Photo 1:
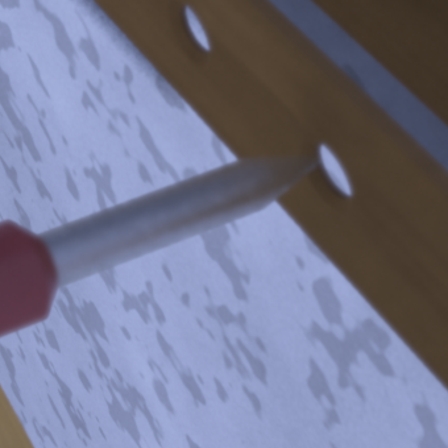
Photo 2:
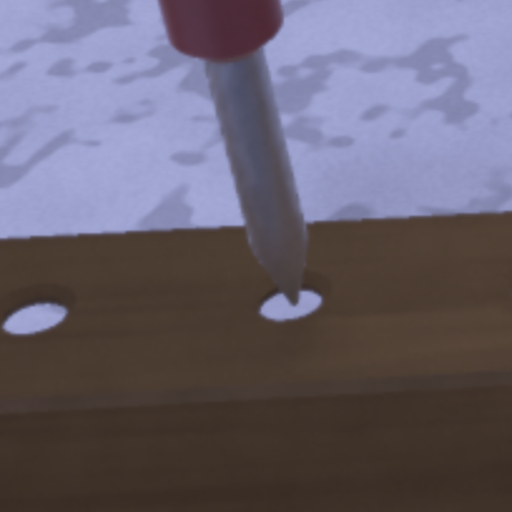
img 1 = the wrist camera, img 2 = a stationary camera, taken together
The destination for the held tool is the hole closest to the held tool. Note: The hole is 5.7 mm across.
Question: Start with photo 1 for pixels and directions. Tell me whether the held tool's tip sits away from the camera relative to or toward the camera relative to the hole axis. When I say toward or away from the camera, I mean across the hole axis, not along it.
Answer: Toward
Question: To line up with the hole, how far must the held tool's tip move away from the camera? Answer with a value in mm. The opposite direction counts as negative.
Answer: 1.0
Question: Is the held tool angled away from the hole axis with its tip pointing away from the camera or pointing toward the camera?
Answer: Away
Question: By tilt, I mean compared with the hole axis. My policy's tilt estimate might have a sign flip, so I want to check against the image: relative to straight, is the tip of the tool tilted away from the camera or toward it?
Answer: The tip is tilted away from the camera.
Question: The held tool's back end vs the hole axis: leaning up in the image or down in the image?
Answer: Up
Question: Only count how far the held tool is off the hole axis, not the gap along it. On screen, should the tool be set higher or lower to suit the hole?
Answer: lower
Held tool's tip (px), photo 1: (318, 158)
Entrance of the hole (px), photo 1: (325, 175)
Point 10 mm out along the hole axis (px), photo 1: (236, 219)
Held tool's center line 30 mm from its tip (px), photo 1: (40, 263)
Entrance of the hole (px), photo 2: (288, 294)
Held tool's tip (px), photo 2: (294, 302)
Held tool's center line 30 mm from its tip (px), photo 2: (229, 40)
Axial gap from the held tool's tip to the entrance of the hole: 0.2 mm
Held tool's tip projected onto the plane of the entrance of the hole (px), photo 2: (295, 304)
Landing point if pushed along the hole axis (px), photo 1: (320, 158)
